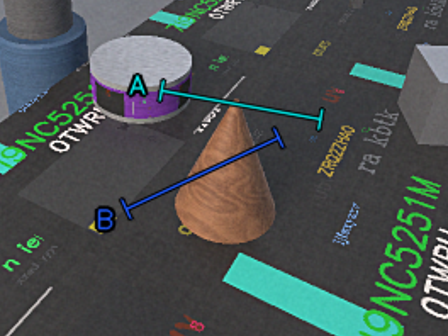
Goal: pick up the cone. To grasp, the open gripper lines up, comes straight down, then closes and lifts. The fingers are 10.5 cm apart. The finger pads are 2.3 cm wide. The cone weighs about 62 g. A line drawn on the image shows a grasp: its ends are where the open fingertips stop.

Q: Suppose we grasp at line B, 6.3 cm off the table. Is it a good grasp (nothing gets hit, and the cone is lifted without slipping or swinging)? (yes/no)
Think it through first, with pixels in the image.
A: Open fingertips: (126, 209) and (278, 137)
Way in: clear.
The fingers overlap it by 0.2 cm from their tips.
They only catch its edge, so the first finger pushes it aside.
Answer: no
